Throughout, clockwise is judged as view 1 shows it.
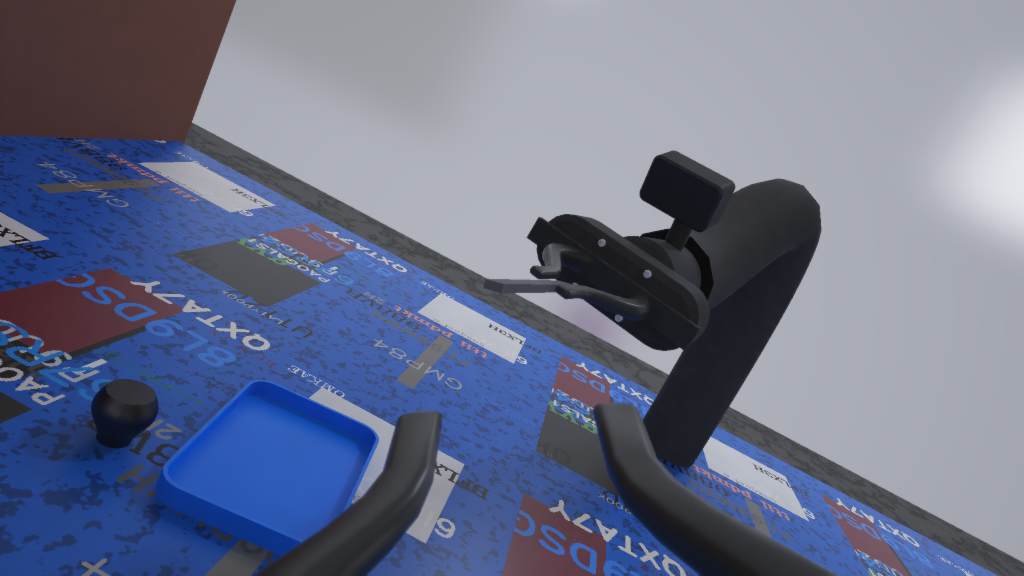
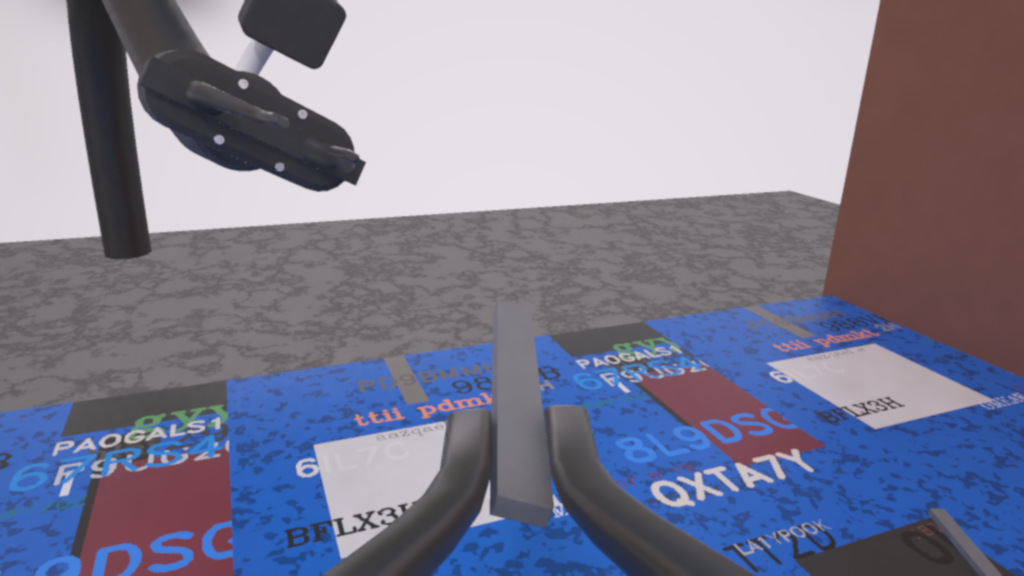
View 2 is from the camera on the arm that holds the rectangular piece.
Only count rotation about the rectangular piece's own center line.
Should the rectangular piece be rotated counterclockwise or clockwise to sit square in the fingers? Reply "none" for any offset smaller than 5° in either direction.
clockwise
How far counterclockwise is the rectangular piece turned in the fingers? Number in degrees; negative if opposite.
20
